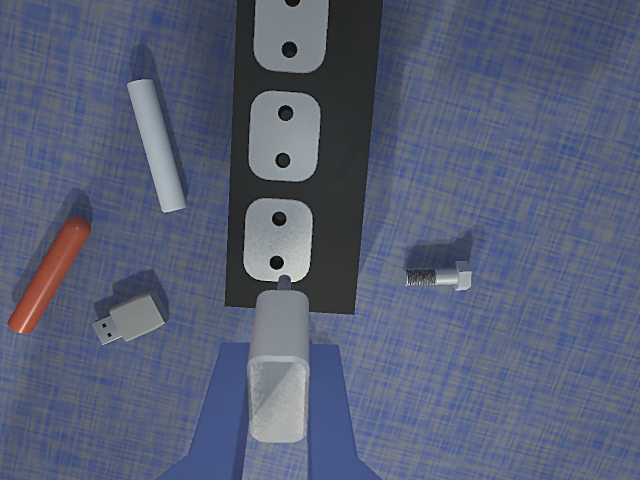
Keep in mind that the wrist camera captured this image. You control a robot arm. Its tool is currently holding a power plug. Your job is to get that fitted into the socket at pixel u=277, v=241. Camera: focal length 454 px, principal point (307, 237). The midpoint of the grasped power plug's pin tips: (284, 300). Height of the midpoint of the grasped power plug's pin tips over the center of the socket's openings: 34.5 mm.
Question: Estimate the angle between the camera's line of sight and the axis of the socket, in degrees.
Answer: 11

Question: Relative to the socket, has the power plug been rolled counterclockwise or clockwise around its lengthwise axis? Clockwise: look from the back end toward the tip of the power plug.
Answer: counterclockwise

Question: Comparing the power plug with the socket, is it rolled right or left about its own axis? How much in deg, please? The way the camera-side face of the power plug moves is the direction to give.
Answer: 2° left

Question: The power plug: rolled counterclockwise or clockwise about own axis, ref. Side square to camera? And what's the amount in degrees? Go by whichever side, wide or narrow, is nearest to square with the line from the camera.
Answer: 3° counterclockwise

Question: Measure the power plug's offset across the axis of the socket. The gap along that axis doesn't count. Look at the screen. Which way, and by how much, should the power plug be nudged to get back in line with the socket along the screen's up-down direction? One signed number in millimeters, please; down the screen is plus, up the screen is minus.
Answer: -15.3 mm

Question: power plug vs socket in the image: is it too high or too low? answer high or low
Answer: low

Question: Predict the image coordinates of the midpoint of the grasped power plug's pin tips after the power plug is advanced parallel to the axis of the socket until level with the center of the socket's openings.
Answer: (288, 275)

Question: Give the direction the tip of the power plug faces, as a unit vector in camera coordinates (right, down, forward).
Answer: [0.00, -0.51, 0.86]

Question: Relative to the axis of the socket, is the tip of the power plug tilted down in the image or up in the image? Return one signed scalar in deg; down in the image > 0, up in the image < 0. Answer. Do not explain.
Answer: -20

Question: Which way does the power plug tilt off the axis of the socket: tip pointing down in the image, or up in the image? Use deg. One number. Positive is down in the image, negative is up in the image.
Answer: -20

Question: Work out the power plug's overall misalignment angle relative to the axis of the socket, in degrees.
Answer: 20
